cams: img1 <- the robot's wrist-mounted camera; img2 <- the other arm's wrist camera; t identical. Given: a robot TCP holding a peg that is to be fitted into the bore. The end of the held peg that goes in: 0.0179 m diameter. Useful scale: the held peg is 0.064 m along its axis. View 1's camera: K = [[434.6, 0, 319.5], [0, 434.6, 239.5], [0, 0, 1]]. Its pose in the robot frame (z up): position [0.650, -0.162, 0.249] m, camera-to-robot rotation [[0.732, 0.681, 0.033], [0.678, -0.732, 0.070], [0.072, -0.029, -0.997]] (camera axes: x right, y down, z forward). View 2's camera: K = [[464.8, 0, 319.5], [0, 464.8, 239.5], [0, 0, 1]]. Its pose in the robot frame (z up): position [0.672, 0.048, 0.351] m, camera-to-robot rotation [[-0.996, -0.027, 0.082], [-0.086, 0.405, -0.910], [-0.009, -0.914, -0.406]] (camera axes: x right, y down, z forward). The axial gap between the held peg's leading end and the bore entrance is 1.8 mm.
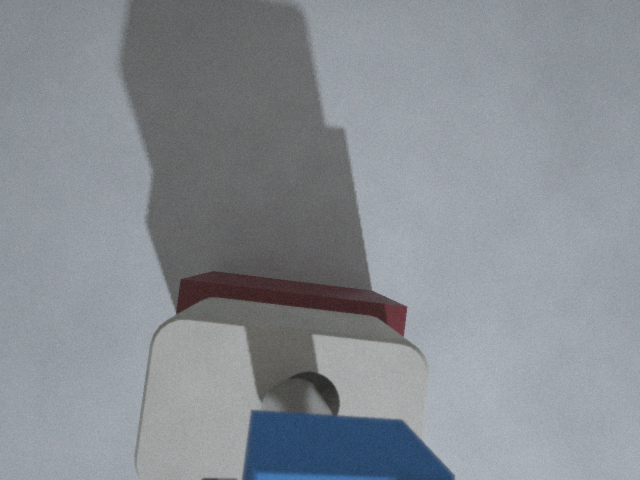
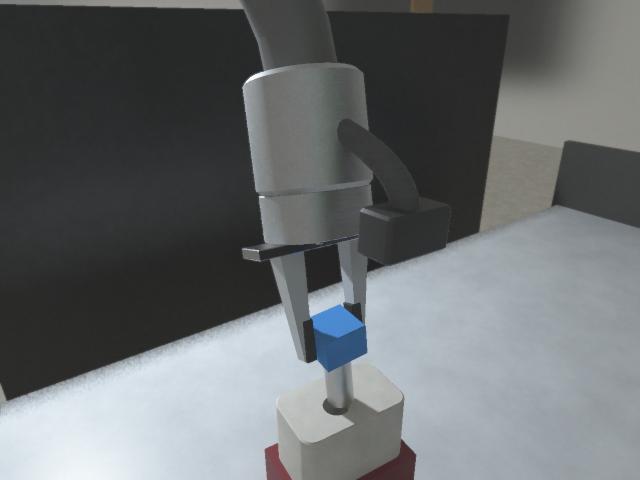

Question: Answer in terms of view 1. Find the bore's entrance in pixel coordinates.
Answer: (308, 403)
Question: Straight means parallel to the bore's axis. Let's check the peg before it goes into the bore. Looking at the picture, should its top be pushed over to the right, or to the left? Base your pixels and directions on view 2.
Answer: Right
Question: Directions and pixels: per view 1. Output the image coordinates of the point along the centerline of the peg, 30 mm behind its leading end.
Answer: (308, 459)
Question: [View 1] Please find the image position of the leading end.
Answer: (292, 408)
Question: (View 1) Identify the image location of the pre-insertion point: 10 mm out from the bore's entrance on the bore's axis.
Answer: (309, 417)
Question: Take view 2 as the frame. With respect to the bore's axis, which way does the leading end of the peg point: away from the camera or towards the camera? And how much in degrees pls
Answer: Away, 4°
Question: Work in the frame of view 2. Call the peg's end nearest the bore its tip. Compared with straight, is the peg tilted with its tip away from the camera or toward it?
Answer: It's tilted with its tip away from the camera.
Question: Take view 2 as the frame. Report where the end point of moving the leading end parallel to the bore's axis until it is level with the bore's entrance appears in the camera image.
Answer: (340, 401)
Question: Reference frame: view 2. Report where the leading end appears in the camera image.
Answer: (340, 399)
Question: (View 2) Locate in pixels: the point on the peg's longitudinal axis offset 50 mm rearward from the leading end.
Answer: (334, 341)
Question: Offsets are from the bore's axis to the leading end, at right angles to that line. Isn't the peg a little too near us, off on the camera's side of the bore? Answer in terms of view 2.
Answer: No
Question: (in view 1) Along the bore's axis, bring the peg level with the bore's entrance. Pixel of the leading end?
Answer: (292, 406)
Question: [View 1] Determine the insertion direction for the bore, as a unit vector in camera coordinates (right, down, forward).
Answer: [-0.07, 0.03, 1.00]
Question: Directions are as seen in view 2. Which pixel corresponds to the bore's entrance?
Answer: (336, 405)
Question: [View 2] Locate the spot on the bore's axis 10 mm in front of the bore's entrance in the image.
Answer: (336, 393)
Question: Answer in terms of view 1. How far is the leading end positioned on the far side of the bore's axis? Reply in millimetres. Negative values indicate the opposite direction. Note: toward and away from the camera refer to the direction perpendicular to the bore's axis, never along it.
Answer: 0.2
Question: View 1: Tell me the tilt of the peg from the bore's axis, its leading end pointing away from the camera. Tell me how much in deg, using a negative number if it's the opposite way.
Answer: -1
